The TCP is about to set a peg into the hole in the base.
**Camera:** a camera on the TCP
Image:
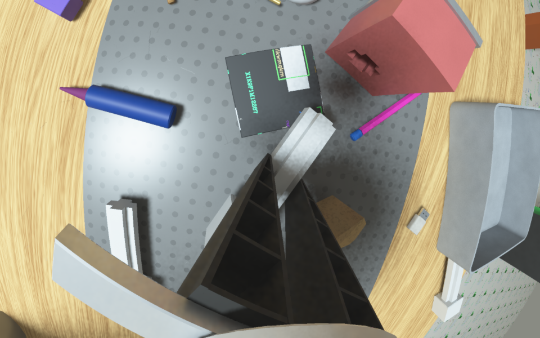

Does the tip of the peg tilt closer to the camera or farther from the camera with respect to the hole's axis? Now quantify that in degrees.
Farther, 2 degrees
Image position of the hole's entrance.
(363, 63)
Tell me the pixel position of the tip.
(320, 118)
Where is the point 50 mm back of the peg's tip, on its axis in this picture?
(275, 180)
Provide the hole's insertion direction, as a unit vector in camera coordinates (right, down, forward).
[0.59, -0.80, -0.08]
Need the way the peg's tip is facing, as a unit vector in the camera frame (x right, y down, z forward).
[0.59, -0.81, -0.04]
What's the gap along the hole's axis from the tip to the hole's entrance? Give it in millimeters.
52 mm
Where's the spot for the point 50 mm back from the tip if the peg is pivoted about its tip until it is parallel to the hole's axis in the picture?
(274, 179)
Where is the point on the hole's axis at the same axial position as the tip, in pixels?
(322, 120)
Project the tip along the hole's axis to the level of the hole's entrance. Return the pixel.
(361, 61)
